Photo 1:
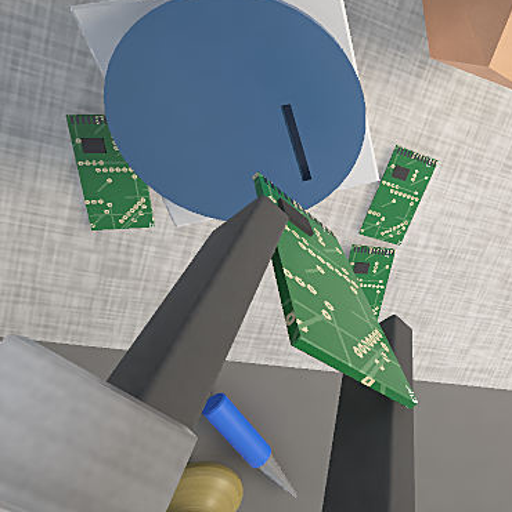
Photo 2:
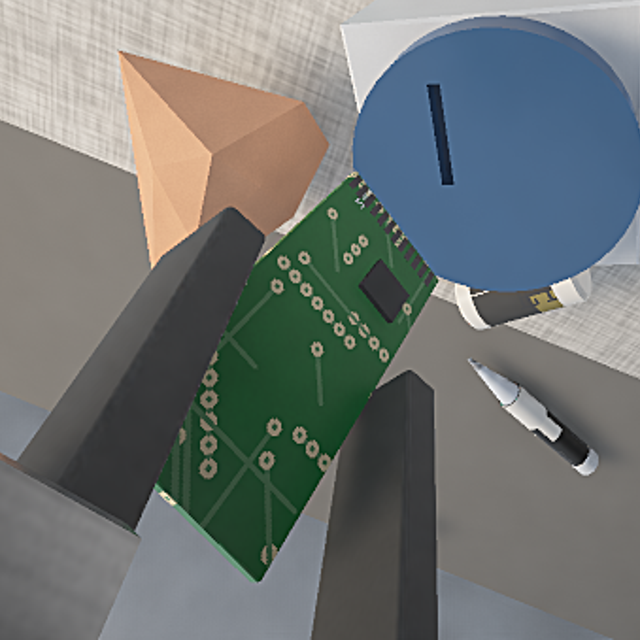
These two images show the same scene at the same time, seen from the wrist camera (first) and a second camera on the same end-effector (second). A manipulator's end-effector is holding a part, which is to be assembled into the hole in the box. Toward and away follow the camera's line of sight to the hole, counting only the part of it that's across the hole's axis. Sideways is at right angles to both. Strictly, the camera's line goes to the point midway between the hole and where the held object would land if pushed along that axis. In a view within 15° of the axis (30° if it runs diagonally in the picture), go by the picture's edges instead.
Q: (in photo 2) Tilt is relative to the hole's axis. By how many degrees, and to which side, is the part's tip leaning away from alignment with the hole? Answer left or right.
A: 9 degrees, right
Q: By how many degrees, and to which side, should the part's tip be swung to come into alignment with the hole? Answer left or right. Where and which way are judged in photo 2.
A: 9 degrees, left
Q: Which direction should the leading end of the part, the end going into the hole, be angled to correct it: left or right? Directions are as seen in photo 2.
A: left
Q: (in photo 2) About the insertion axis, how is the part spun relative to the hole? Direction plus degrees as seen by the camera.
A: CCW 29°
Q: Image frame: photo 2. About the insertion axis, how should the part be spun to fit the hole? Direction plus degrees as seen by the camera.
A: CW 29°
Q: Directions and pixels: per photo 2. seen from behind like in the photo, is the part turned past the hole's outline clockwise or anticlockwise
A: anticlockwise
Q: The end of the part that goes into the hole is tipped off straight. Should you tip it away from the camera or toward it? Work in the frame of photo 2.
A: away
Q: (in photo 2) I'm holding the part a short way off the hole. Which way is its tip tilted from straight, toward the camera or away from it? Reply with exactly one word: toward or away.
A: toward
